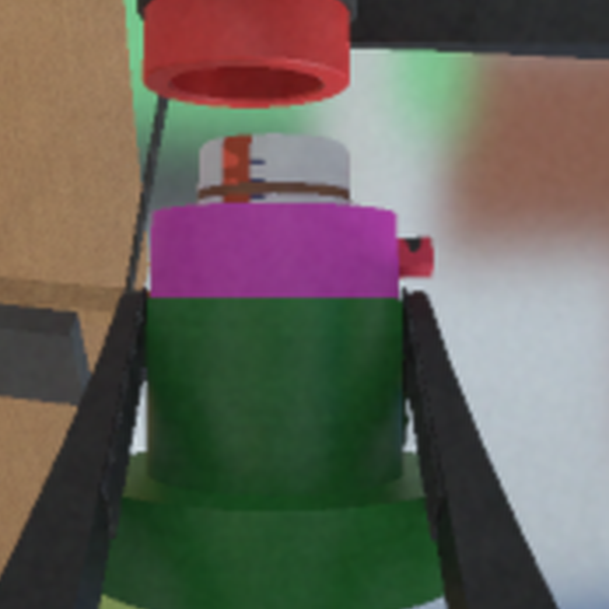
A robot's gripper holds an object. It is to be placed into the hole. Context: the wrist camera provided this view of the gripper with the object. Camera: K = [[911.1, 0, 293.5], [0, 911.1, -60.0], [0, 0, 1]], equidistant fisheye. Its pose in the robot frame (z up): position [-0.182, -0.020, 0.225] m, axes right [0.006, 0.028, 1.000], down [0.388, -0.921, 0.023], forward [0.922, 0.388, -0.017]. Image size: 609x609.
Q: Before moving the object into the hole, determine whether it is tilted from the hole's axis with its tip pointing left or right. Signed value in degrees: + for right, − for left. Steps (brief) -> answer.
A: Tip at [274, 148]
50 mm back along its center line: [275, 479]
If it were straight, that would be at [276, 478]
The difference has a component of 1.4 px left
At about 6.97 px/mm, that's 1.4 / 6.97 = 0.2 mm
Its tail end leans asin(0.2 / 50) = 0° that way
Answer: 0
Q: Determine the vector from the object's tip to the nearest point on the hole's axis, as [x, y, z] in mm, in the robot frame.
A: [4.1, -0.2, -4.6]
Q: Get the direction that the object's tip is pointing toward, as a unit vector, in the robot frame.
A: [0.02, 1.00, -0.03]
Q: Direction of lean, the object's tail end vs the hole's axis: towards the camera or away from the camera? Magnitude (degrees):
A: towards, 1 degree
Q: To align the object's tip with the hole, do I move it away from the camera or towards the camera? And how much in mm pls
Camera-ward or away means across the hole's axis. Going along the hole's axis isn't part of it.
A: Hard to tell from this view: probably between 4.0 mm towards and 6.0 mm away. I'd look again from closer, or from another side.
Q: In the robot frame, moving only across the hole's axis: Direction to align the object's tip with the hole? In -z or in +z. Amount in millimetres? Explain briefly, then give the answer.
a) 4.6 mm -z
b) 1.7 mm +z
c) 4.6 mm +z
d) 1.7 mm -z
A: Move right ≈ -4.4 mm, along [0.04, 0.04, 1.00]
Move away from the camera ≈ 4.2 mm, along [1.00, 0.00, -0.04]
z: -4.4 × 1.0 + 4.2 × -0.04 = -4.6 mm
Answer: a
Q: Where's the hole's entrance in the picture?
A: [246, 86]
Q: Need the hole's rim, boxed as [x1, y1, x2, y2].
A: [170, 67, 321, 102]
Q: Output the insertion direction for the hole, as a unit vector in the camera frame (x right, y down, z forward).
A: [-0.01, -0.92, 0.39]
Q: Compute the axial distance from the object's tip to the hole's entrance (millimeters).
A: 10.7 mm
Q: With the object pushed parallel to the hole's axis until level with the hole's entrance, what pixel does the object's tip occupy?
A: [274, 80]
